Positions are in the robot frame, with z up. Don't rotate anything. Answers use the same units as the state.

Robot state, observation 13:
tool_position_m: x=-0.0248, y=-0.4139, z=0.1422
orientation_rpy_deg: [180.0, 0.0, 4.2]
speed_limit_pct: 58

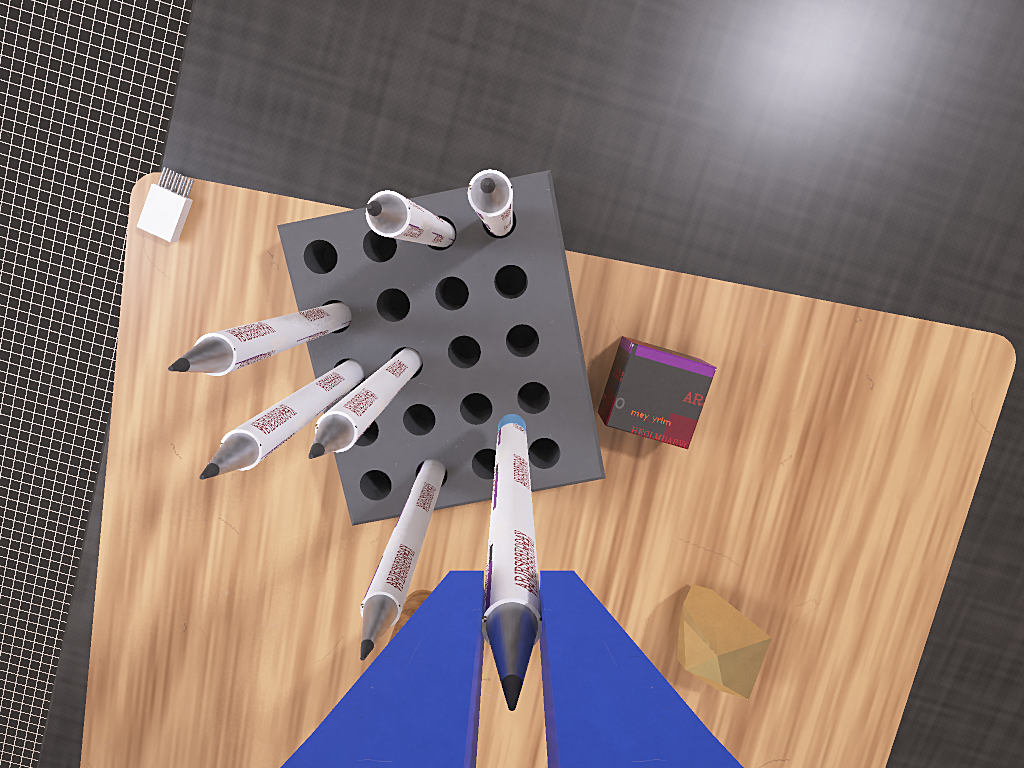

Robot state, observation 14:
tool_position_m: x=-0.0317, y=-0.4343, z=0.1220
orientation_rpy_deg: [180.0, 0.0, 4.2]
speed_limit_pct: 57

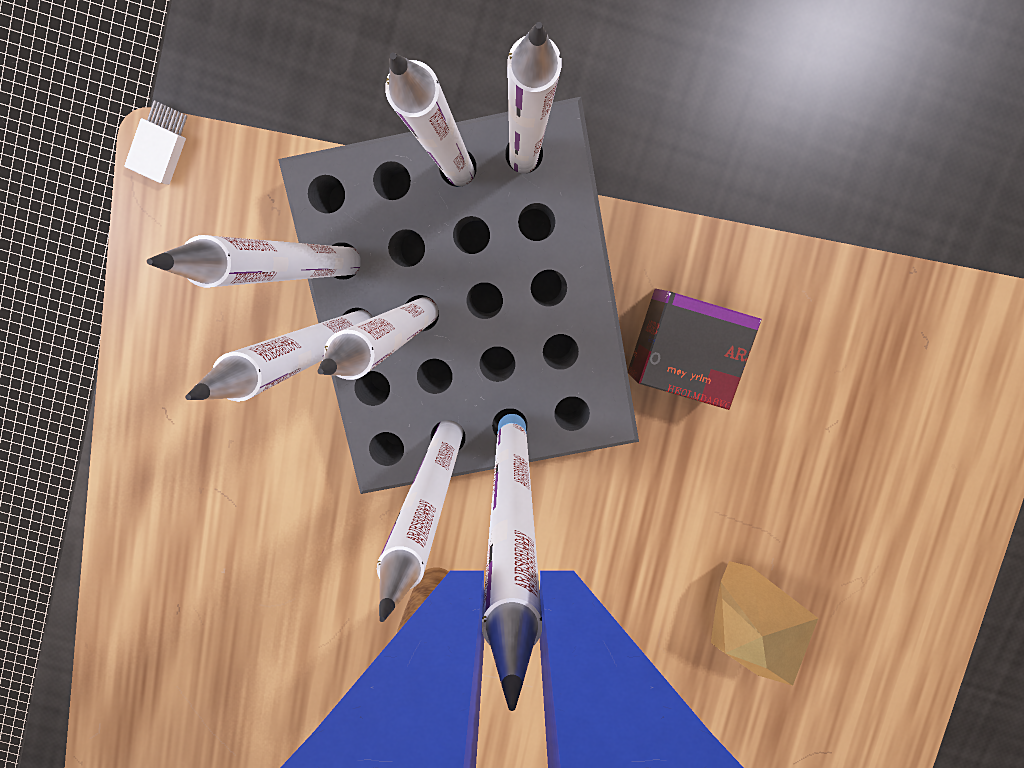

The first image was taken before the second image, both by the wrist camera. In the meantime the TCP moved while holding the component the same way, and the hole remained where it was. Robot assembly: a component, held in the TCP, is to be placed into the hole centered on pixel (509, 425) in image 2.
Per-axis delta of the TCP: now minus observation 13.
x=-0.0069, y=-0.0204, z=-0.0202
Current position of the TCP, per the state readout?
x=-0.0317, y=-0.4343, z=0.1220
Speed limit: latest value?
57%
